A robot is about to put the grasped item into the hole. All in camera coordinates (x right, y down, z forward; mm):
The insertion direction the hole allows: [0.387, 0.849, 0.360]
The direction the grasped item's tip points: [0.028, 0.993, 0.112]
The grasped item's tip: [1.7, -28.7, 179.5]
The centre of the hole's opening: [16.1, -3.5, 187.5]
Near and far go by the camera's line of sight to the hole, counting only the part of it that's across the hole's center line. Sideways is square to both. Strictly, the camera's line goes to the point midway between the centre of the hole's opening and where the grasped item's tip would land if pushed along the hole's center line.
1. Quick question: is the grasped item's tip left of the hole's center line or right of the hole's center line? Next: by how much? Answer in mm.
Left, 2.9 mm
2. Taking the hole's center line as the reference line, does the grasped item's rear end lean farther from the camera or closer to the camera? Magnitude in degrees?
Farther, 16 deg
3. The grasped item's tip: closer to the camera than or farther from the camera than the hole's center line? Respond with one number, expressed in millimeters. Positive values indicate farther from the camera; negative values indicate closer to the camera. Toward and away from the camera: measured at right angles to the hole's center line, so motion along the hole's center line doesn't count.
2.7
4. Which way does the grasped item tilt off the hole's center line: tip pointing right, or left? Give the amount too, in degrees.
Left, 21 deg
